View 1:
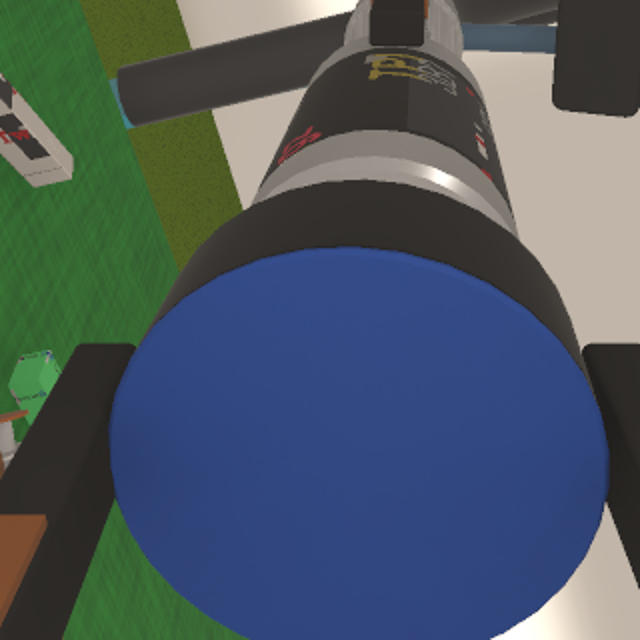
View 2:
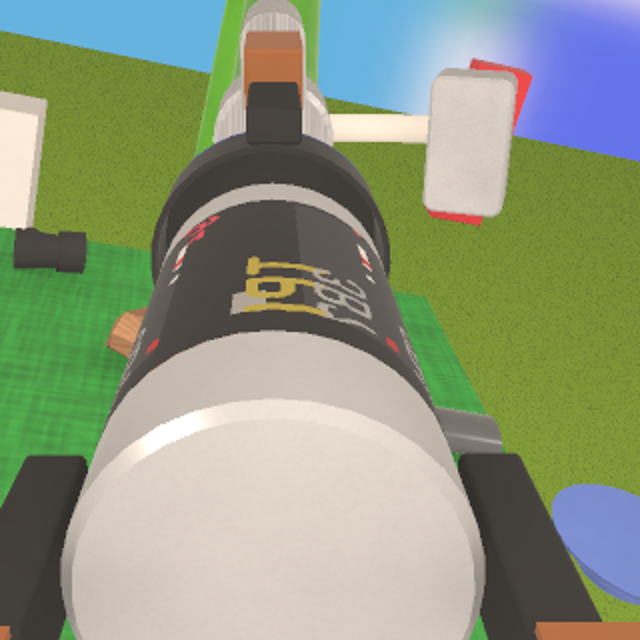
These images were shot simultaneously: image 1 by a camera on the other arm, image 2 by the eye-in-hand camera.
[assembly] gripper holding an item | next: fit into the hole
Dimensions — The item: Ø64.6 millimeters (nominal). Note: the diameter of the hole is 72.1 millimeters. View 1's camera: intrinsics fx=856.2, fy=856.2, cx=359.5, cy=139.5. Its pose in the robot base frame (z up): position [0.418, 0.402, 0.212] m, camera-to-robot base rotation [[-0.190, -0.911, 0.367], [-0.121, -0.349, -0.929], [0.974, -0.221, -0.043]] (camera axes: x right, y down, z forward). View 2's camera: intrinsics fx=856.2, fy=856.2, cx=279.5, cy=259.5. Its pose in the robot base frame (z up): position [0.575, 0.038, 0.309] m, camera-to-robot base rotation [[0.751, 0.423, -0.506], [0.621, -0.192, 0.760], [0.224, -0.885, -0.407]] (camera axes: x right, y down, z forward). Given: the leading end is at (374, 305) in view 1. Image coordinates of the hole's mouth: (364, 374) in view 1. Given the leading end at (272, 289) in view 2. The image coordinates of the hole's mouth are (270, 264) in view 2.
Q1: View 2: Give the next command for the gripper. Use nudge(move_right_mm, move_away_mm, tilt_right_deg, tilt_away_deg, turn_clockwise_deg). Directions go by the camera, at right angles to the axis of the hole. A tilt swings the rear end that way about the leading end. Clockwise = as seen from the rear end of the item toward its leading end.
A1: nudge(-0.6, 0.5, 0, 0, 0)
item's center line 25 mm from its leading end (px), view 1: (380, 252)
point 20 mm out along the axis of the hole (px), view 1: (371, 317)
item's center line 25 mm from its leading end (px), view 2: (272, 324)
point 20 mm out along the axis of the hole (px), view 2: (270, 286)
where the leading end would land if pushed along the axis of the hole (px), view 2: (272, 262)
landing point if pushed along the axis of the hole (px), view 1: (367, 371)
